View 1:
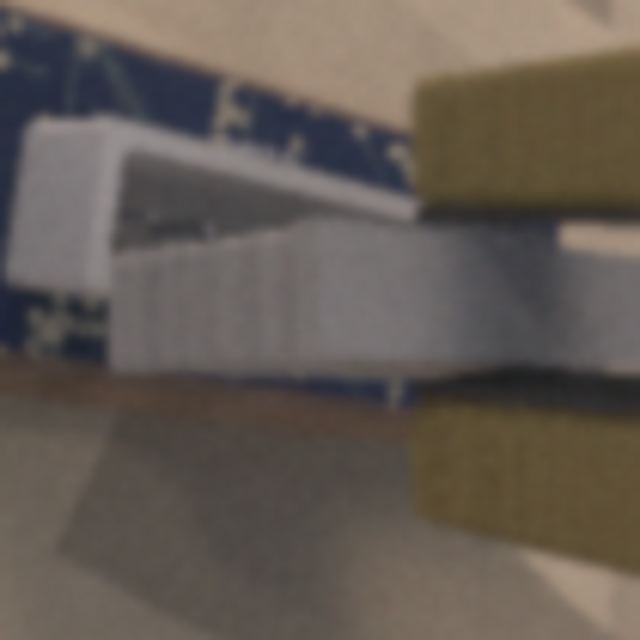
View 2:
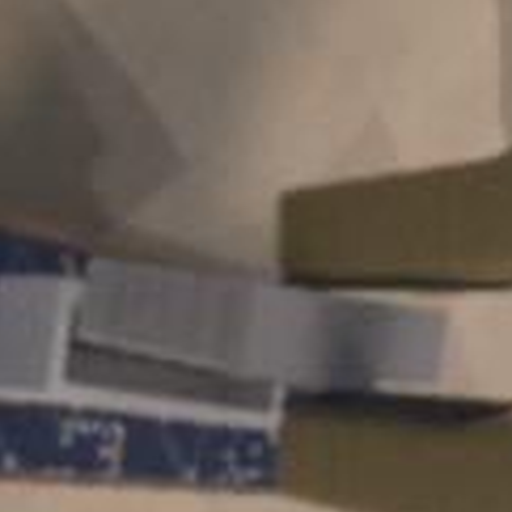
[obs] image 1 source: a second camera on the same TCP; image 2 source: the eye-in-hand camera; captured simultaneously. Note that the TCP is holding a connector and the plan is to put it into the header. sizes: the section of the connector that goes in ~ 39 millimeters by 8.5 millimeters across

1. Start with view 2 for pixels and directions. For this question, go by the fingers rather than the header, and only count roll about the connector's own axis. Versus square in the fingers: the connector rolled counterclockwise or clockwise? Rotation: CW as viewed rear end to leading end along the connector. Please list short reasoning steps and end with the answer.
Across its leading end, its midline runs from (190, 345) to (201, 273)
Square in the fingers, that would run from (192, 345) to (199, 273)
So it's rolled about 6° clockwise
Answer: clockwise
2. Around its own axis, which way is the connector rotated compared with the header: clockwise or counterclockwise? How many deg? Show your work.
Across its leading end, its midline runs from (190, 345) to (201, 273)
Matched to the header, that would run from (188, 344) to (203, 274)
So it's rolled about 5° counterclockwise
Answer: 5° counterclockwise
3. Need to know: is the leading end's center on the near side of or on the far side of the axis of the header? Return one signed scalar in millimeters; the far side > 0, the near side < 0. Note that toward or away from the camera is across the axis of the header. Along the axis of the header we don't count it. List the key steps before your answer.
View 2: leading end at (196, 309), header at (184, 362)
View 1: leading end at (296, 323), header at (301, 247)
Let g be the gap along the axis, d the offset away from view 2's camera, and s the offset downward in view 2
s ≈ -6.3 mm
In view 2 it looks 0.9 mm out along the axis: 0.78 g + 0.62 d + 0.02 s = 0.9
In view 1 it looks -0.3 mm out along the axis: 0.7 g - 0.71 d + 0.03 s = -0.3
Solving: g = 0.7 mm, d = 0.8 mm
Answer: +0.8
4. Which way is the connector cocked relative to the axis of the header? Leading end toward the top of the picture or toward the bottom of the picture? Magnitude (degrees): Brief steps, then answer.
Leading end at (196, 309)
20 mm back along its center line: (339, 337)
If it were straight, that would be at (341, 316)
The difference has a component of 21.1 px toward the bottom of the picture
At about 9.27 px/mm, that's 21.1 / 9.27 = 2.3 mm
Its rear end leans asin(2.3 / 20) = 7° that way, so its leading end points toward the top of the picture
Answer: 7° up
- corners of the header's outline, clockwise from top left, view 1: (123, 145), (460, 232), (448, 331), (106, 265)
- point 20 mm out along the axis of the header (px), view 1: (489, 251)
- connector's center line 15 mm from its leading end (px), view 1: (435, 309)
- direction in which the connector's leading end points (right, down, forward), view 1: [-0.74, 0.13, 0.66]
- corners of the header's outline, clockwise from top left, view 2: (73, 296), (281, 345), (273, 415), (60, 383)
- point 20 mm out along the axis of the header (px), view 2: (329, 373)
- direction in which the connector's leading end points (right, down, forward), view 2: [-0.80, -0.12, 0.58]
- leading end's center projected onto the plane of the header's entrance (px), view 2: (191, 309)
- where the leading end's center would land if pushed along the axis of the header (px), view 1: (290, 322)
